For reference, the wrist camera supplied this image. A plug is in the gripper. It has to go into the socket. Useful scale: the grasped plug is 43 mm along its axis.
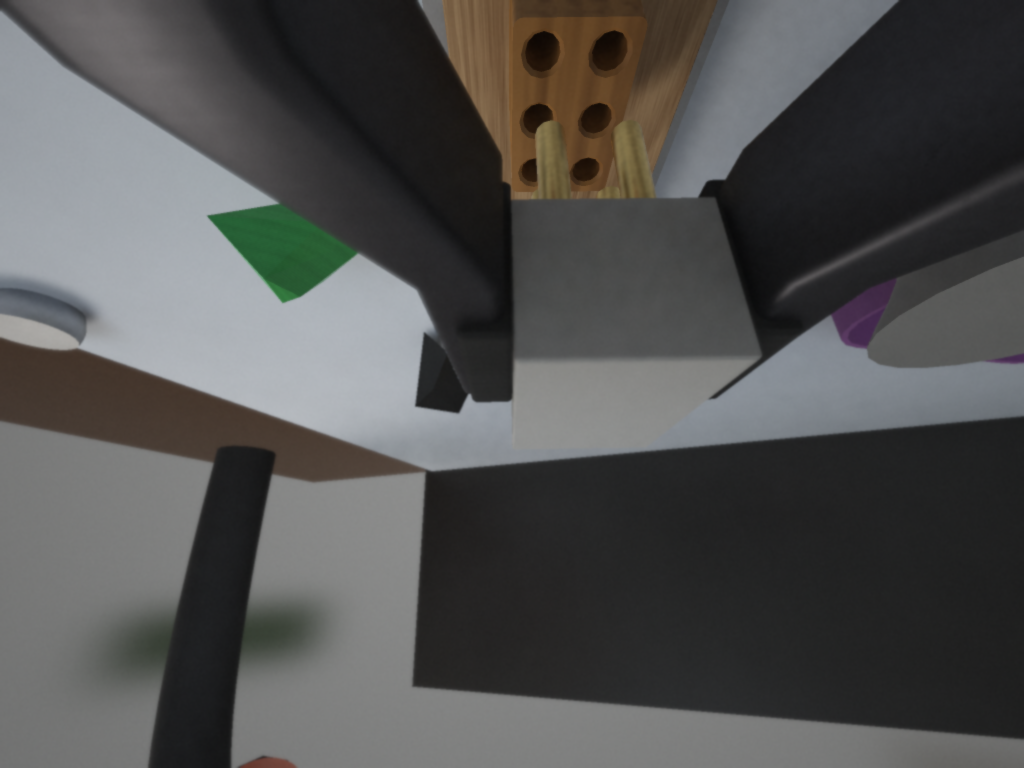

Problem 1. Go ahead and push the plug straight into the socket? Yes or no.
Yes. It's lined up and straight, so slide it straight in.
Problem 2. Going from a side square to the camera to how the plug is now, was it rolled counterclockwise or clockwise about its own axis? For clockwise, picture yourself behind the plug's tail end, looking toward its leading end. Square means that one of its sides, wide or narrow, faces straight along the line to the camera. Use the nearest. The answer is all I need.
clockwise
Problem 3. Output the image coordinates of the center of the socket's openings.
(567, 121)
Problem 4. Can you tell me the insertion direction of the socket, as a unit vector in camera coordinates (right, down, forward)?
[-0.02, -0.92, 0.40]
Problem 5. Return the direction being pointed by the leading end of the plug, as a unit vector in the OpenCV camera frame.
[-0.02, -0.92, 0.40]
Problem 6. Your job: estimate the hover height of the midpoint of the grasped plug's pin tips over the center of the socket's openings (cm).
2.08
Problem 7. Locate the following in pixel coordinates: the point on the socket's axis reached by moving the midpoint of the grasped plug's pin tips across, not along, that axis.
(576, 195)
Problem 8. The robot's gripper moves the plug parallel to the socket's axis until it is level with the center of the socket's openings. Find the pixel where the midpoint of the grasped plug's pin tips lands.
(567, 123)
